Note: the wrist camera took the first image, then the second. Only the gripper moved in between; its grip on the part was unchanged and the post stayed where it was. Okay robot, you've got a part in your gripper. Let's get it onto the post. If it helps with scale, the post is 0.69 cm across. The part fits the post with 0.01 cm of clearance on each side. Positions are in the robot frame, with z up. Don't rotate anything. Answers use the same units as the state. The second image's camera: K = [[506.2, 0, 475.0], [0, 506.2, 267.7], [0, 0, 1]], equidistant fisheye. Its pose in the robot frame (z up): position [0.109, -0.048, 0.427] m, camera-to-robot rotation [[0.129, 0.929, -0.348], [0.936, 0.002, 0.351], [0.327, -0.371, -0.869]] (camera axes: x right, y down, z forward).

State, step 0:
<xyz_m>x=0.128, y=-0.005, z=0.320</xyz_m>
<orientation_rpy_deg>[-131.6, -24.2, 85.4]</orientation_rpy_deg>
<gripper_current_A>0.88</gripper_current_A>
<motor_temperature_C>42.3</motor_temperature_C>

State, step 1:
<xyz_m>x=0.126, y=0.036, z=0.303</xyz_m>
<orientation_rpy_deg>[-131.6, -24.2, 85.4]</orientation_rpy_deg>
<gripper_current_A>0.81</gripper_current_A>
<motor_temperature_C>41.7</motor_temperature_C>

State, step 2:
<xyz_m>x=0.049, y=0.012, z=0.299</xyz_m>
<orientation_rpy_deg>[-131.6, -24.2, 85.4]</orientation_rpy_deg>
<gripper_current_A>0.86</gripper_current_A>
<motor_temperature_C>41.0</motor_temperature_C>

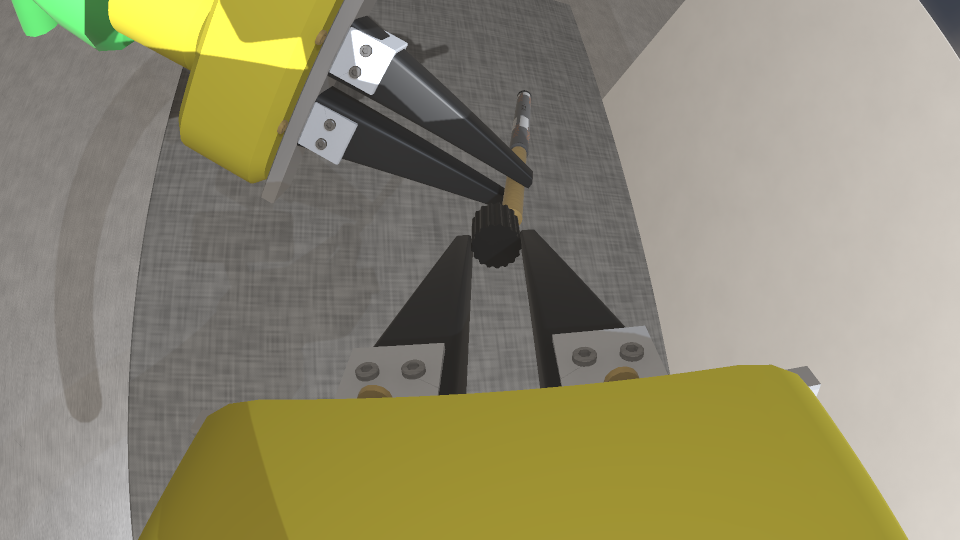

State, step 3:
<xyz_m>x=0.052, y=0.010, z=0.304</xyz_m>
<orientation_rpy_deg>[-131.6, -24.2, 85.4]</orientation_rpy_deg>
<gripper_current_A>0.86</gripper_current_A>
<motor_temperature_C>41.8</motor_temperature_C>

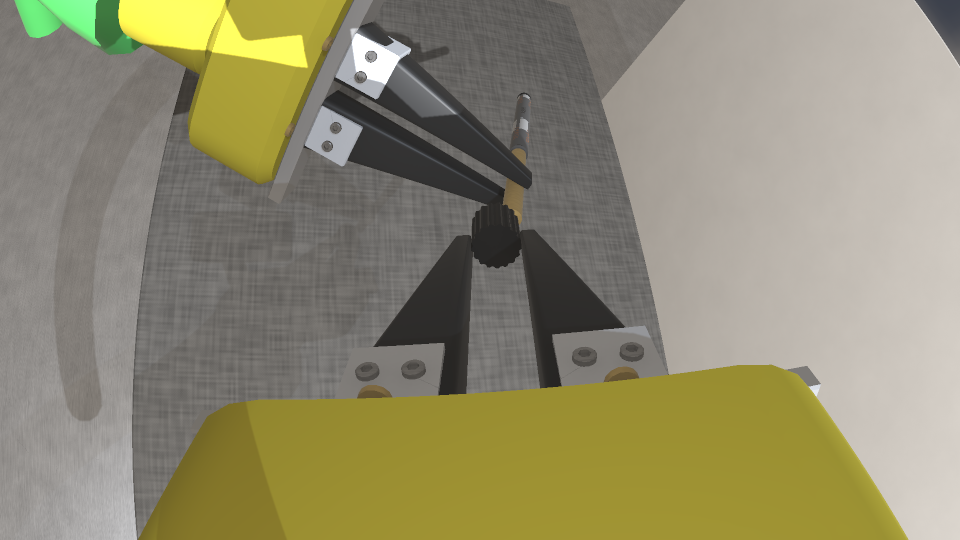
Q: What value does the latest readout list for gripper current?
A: 0.86 A
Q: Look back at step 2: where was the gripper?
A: x=0.049, y=0.012, z=0.299
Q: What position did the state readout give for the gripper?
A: x=0.052, y=0.010, z=0.304
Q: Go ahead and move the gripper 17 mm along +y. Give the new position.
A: x=0.052, y=0.027, z=0.304
